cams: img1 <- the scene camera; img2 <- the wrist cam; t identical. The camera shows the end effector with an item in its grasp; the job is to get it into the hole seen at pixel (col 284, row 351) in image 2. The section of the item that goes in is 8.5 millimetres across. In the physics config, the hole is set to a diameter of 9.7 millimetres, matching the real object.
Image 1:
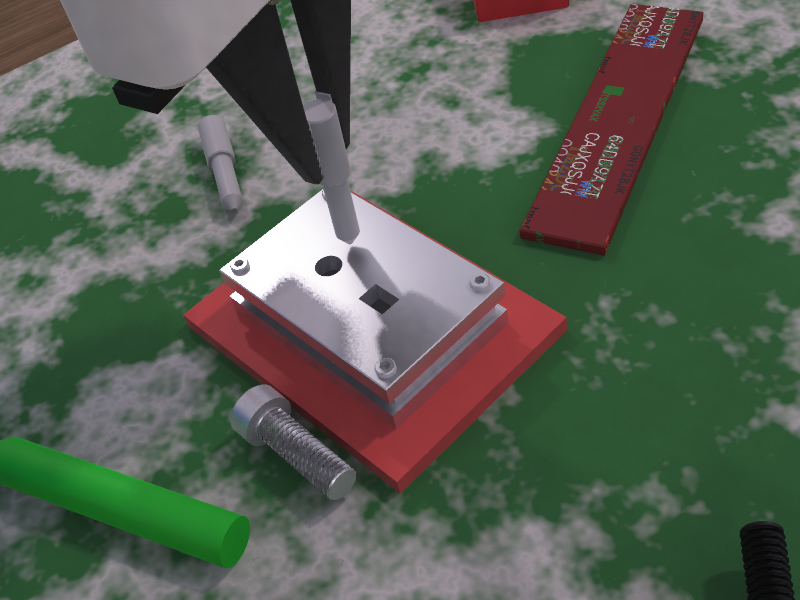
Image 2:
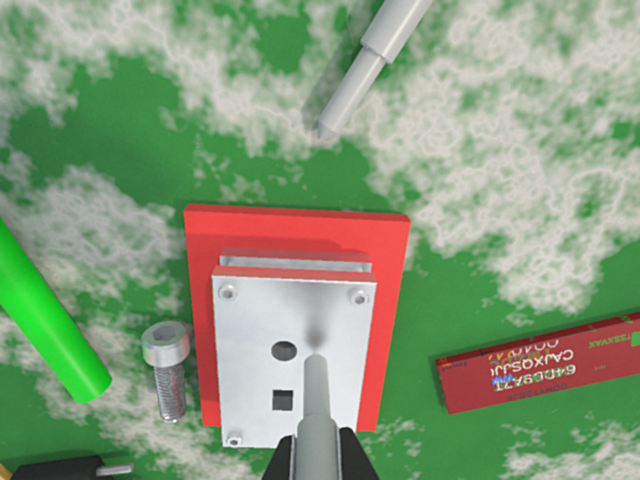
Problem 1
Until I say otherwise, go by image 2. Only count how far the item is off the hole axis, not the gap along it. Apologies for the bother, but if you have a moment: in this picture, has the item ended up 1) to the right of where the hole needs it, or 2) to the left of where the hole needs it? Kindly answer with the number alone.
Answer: 1

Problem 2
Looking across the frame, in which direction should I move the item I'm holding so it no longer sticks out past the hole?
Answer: To the left.
